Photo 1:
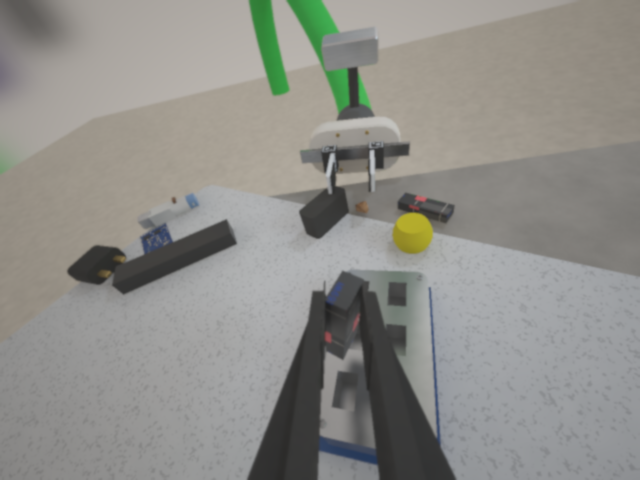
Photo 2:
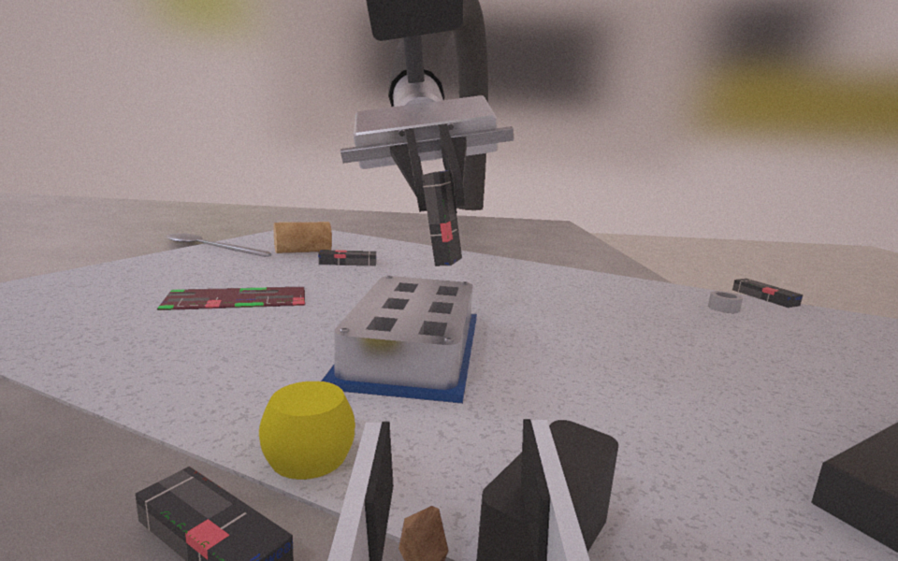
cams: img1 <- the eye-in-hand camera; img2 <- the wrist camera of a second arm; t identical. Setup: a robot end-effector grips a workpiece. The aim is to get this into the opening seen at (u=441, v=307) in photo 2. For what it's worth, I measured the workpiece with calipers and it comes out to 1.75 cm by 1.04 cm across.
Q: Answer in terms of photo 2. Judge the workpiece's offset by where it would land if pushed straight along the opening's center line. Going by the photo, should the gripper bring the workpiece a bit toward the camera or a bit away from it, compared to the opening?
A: A bit toward the camera, 15.7 mm.

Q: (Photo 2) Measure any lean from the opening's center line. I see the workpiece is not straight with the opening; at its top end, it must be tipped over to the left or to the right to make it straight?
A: It must be tipped to the right.

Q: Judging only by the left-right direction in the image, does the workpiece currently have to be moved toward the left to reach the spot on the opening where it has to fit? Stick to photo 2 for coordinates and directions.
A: Yes

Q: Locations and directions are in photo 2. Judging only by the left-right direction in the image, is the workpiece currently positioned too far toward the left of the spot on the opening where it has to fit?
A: No

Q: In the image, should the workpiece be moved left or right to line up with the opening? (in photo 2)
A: Left
